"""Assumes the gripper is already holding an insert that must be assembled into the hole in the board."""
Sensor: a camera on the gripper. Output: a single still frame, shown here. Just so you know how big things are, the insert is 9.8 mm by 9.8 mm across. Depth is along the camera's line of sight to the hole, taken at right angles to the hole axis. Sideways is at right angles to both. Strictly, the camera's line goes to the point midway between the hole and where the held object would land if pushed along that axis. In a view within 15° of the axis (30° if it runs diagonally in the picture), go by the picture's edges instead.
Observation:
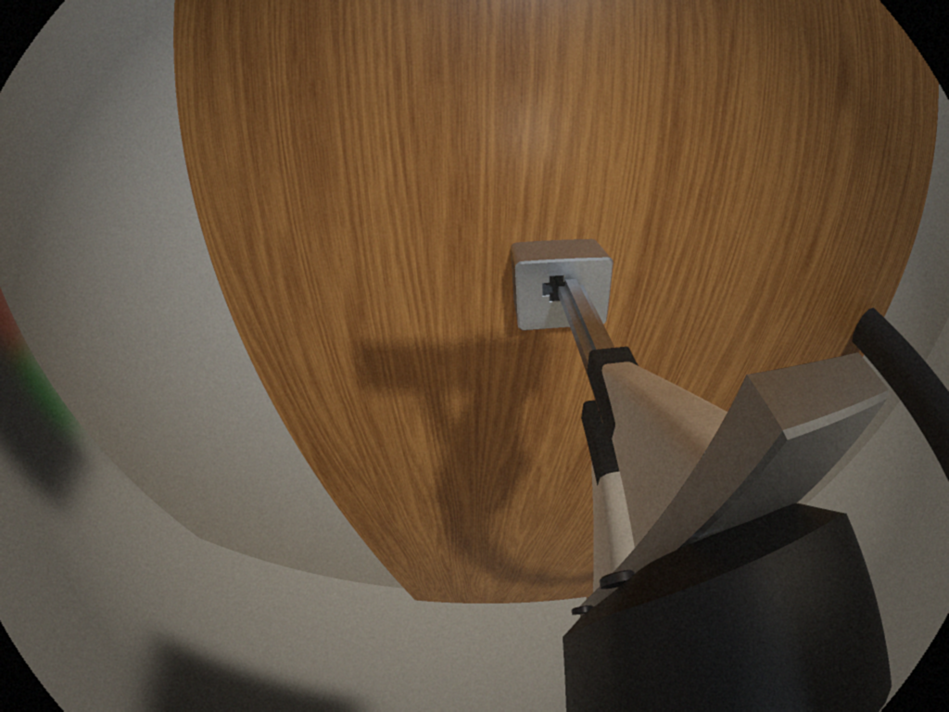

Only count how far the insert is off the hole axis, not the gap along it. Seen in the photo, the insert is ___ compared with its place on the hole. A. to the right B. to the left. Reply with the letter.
A
